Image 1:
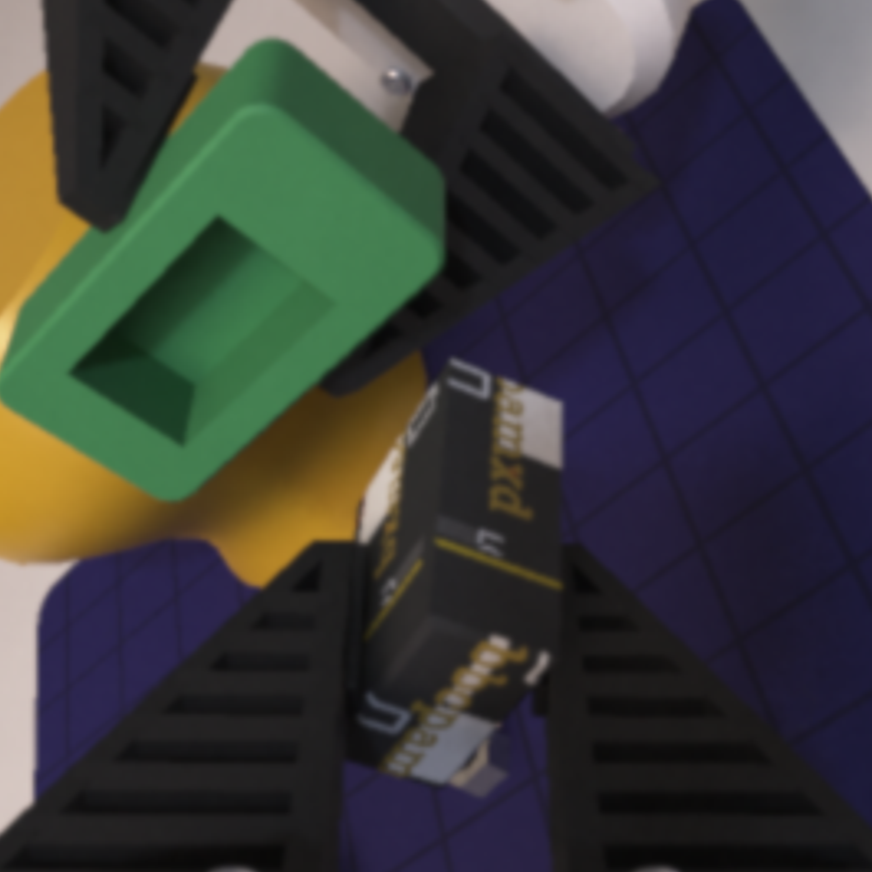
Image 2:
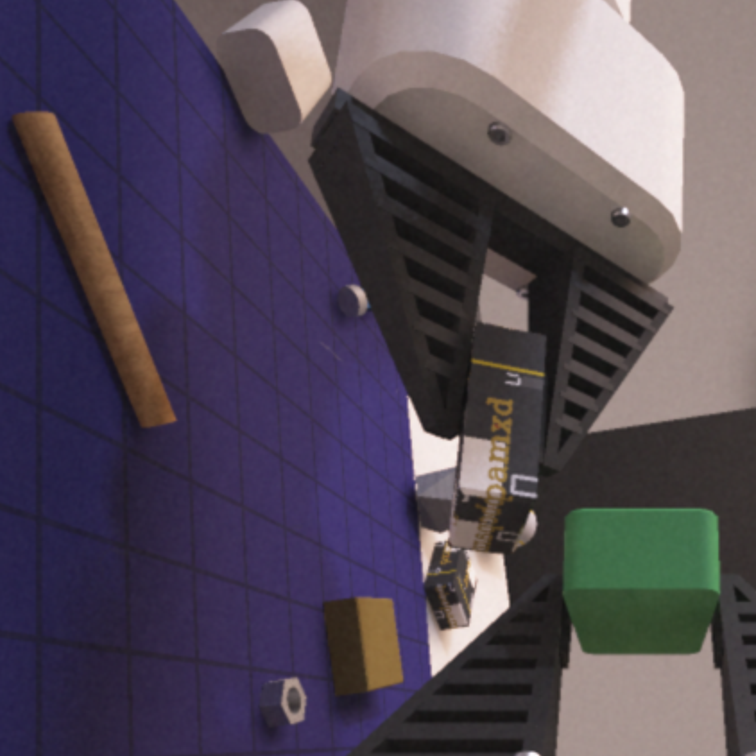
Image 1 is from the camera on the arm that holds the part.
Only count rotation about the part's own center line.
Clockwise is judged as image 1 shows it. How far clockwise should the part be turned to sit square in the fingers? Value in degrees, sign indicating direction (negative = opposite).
-25
